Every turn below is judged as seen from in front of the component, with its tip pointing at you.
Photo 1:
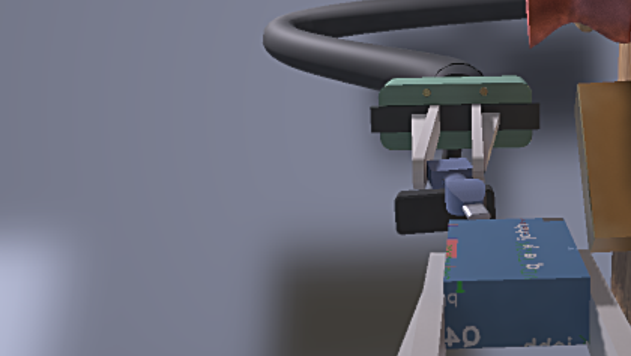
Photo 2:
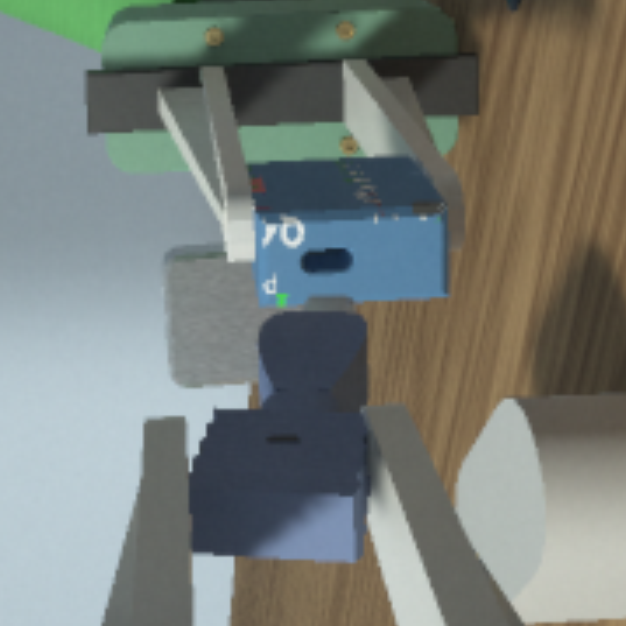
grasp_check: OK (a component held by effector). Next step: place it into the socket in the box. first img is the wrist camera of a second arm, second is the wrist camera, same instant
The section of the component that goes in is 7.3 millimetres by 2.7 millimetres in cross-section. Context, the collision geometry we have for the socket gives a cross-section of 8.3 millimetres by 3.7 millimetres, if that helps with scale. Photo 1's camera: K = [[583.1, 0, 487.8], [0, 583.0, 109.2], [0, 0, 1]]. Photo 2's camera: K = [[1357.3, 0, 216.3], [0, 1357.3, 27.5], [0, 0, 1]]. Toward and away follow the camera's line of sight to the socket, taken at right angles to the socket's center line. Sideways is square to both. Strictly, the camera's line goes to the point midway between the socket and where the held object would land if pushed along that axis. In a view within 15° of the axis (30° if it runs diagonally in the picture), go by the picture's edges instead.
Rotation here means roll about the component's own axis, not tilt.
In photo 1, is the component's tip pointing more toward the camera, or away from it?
Toward
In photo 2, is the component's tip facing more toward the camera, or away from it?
Away
